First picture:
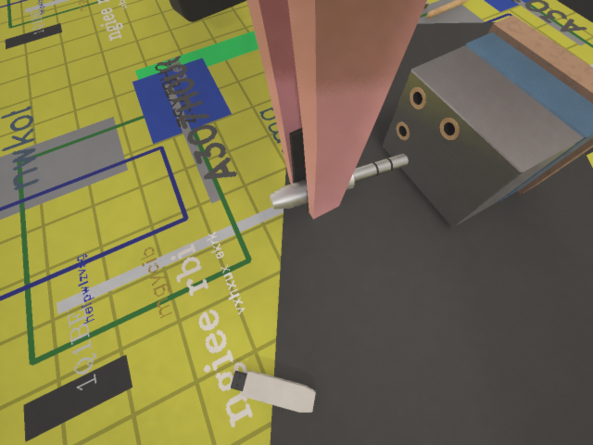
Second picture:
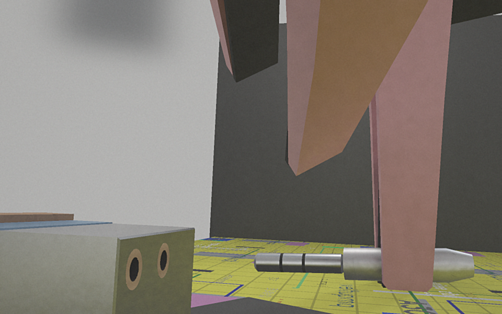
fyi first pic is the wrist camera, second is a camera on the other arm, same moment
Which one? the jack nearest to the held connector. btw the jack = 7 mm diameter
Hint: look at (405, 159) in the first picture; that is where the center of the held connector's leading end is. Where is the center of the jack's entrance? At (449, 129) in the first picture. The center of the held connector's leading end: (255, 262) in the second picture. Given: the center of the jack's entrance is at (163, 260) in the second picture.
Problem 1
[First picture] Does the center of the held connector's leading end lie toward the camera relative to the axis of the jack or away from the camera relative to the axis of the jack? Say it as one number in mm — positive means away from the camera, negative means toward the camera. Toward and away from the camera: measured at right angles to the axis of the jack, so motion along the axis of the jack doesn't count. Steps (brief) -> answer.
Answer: The first picture: tip at (405, 159), jack at (449, 129)
The second picture: tip at (255, 262), jack at (163, 260)
Let g be the gap along the axis, d the offset away from the first picture's camera, and s the offset downward in the first picture
s ≈ 3.8 mm
In the first picture it looks 21.1 mm out along the axis: 0.73 g + 0.68 d - 0.01 s = 21.1
In the second picture it looks 31.0 mm out along the axis: 0.95 g - 0.1 d + 0.31 s = 31.0
Solving: g = 31.1 mm, d = -2.3 mm
Final answer: -2.3

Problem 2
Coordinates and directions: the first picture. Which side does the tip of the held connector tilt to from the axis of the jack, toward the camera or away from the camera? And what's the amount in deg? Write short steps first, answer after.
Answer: If it were straight, the held connector would be seen about 56° from end-on
It's seen about 56° from end-on
Its tail end leans 56 - 56 = 0°
Final answer: 0°
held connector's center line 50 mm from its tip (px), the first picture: (309, 190)
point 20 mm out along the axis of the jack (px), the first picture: (417, 144)
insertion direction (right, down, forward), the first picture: [0.88, -0.45, 0.16]
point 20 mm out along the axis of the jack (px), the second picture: (220, 263)
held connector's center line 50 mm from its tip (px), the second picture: (409, 264)
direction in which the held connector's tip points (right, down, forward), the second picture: [-0.96, 0.05, 0.29]
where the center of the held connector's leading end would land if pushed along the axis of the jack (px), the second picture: (168, 256)
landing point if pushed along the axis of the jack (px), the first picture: (456, 133)

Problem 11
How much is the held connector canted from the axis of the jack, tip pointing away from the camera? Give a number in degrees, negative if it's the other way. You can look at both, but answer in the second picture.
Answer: +8
